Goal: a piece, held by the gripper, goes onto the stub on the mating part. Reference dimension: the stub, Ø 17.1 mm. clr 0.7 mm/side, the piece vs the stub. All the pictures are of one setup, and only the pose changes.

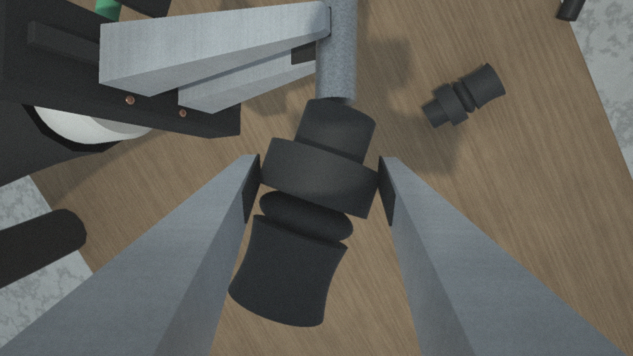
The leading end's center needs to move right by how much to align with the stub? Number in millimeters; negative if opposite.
-2.5

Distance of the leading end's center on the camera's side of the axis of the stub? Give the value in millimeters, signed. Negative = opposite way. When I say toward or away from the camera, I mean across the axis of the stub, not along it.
8.4
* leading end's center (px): x=341, y=113
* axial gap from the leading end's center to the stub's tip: 4.4 mm

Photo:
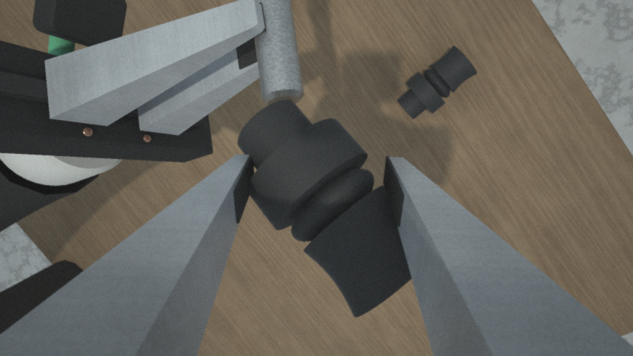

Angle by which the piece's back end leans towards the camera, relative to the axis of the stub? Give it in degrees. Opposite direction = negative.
12

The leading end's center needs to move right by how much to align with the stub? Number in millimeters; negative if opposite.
8.1

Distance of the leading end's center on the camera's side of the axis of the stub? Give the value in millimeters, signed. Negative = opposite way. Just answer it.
0.0
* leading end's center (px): x=266, y=125
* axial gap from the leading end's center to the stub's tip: 8.8 mm

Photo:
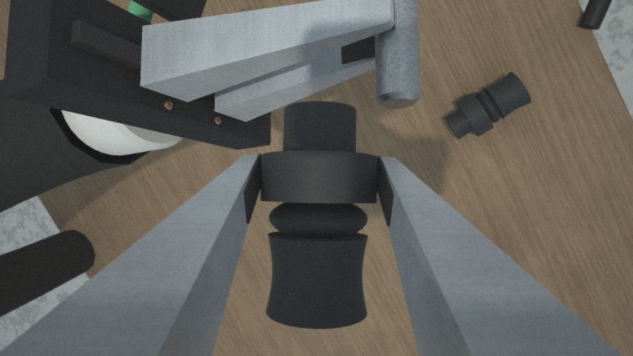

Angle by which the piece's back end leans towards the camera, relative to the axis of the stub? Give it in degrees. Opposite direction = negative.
-3

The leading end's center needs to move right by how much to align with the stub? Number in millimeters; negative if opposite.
30.1
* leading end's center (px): x=320, y=110
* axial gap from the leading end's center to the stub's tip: 2.4 mm

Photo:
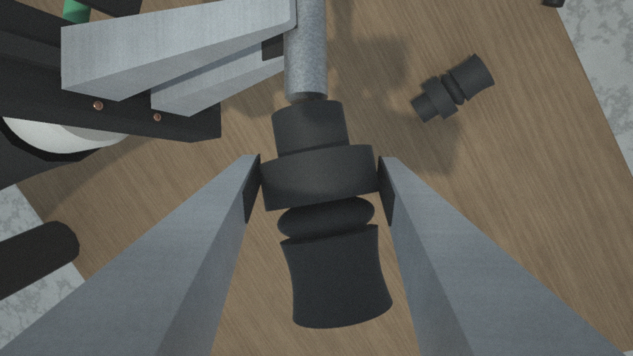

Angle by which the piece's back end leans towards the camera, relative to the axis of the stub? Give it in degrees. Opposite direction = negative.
0

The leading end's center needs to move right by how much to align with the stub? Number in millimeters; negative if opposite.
0.1

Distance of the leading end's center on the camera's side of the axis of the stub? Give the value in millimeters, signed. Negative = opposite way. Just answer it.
0.6
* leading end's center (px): x=306, y=111
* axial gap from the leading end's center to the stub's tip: 3.4 mm

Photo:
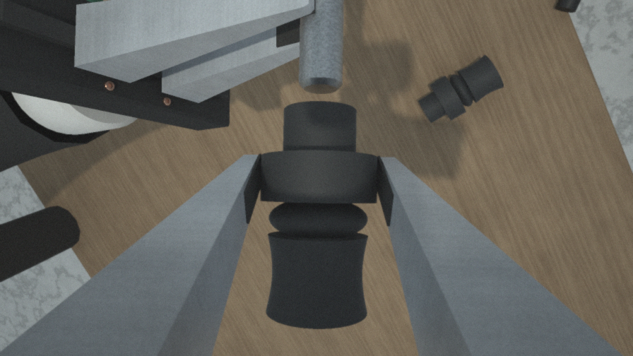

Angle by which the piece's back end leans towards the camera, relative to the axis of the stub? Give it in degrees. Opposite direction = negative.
0

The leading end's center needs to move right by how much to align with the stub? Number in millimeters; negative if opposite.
0.0

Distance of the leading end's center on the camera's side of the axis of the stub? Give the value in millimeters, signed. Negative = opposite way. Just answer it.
0.0
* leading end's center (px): x=320, y=110
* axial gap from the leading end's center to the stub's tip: 8.2 mm

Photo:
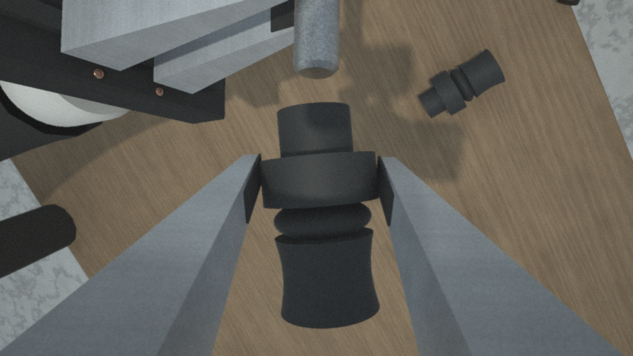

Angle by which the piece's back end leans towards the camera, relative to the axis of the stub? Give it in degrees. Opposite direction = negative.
-3

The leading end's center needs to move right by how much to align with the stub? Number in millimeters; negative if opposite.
0.8

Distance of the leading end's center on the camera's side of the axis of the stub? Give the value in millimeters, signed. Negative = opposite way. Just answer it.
-5.2
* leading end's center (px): x=313, y=109
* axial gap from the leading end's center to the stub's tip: 12.5 mm

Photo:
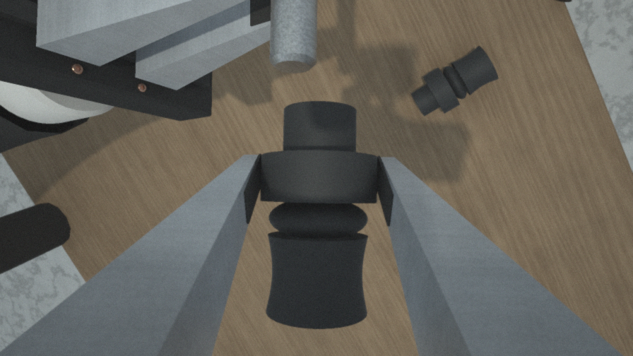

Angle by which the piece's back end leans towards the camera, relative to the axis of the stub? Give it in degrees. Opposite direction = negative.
0

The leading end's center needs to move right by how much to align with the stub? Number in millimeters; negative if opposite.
-10.6

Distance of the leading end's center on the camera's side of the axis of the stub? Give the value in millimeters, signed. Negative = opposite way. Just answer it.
-9.1
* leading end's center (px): x=320, y=110
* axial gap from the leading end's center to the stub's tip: 13.4 mm

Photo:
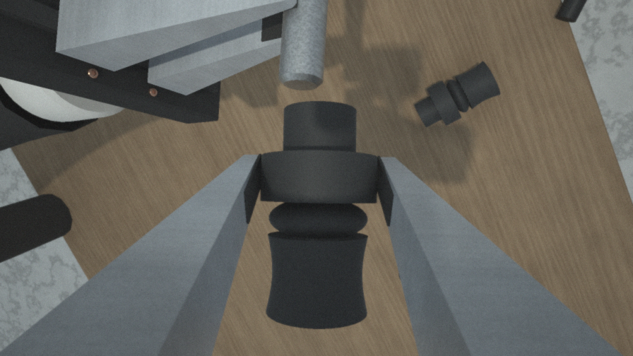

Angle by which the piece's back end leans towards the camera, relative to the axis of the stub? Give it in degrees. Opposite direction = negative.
0

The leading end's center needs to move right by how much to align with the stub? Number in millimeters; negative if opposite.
-8.2

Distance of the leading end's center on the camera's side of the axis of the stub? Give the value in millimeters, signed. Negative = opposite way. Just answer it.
-2.3
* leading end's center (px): x=320, y=110
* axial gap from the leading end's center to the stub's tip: 8.4 mm
